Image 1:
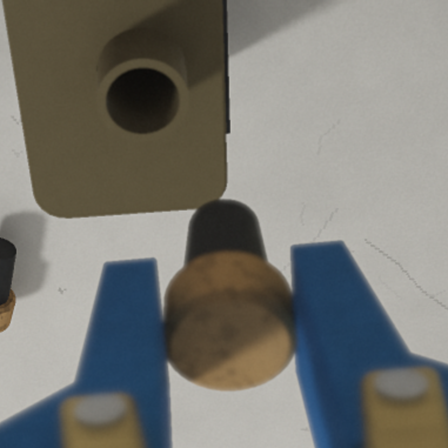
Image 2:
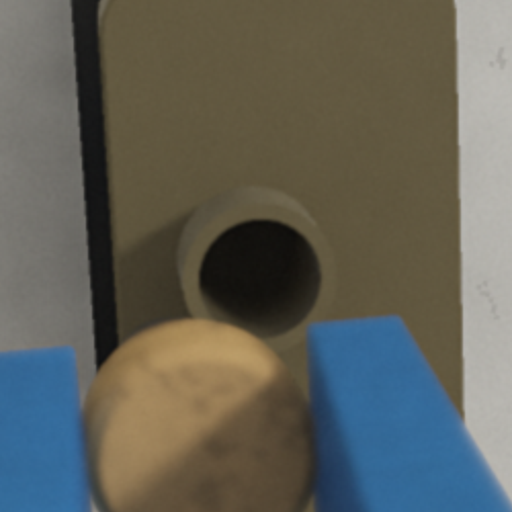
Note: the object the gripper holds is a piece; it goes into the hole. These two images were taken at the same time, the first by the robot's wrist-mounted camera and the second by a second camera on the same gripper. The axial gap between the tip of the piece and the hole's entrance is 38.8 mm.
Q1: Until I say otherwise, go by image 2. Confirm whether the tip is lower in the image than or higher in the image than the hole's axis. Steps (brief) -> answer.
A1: Tip at (171, 376), hole at (259, 279)
Gap along the axis ≈ 38.8 mm
Pushed straight in, it lands at (155, 285)
Its miss has a component of 5.9 px down in the image
Scale that way ≈ 9.69 px/mm
Offset = 5.9 / 9.69 = 0.6 mm
Answer: Lower

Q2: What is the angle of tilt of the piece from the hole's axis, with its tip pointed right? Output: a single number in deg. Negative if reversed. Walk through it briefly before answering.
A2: Tip at (171, 376)
20 mm back along its center line: (196, 442)
If it were straight, that would be at (183, 443)
The difference has a component of 13.6 px right
At about 14.1 px/mm, that's 13.6 / 14.1 = 1.0 mm
Its back end leans asin(1.0 / 20) = 3° that way, so its tip points left
Answer: -3

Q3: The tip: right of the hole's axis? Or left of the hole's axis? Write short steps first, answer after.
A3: Tip at (171, 376), hole at (259, 279)
Gap along the axis ≈ 38.8 mm
Pushed straight in, it lands at (155, 285)
Its miss has a component of 103.9 px left
Scale that way ≈ 9.87 px/mm
Offset = 103.9 / 9.87 = 10.5 mm
Answer: Left
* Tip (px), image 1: (223, 228)
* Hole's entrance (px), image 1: (142, 101)
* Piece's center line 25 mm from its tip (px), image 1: (230, 347)
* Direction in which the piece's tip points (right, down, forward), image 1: [0.03, -0.61, 0.79]
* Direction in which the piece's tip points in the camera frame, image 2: [-0.03, -0.24, 0.97]
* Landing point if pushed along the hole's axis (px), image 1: (205, 97)
